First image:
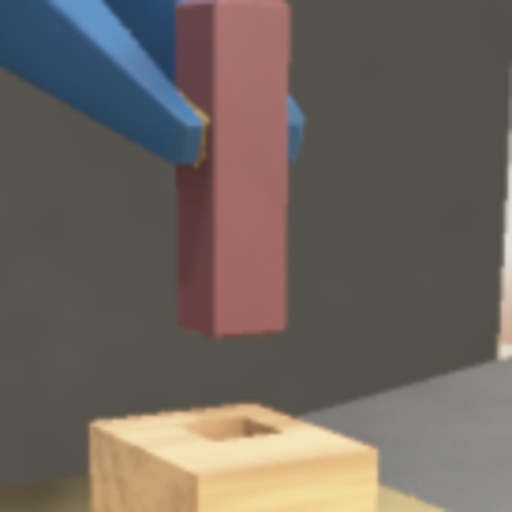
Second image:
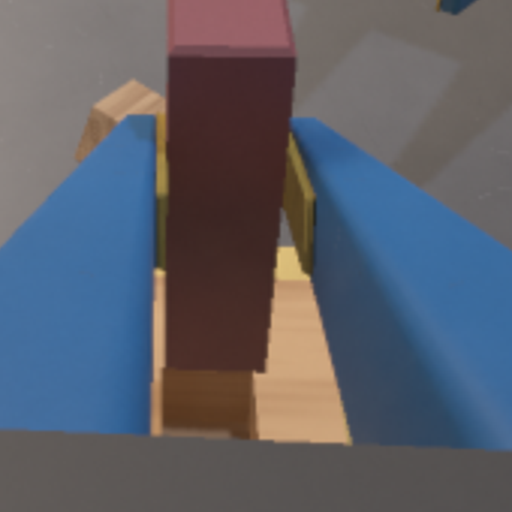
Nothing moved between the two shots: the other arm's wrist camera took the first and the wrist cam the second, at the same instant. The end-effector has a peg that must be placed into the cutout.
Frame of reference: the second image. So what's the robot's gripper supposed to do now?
It's lined up and straight, so push it straight in.
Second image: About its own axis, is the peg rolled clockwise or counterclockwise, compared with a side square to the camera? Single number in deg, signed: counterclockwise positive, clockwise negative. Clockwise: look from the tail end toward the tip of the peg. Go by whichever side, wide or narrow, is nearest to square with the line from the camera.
4.6
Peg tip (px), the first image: [230, 331]
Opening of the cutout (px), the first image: [229, 429]
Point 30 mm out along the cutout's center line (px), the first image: [230, 299]
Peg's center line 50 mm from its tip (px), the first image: [231, 102]
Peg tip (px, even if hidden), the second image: [212, 332]
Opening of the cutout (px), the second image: [208, 409]
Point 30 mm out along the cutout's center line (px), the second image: [213, 307]
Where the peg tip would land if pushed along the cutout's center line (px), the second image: [208, 408]
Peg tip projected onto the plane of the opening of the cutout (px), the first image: [230, 429]
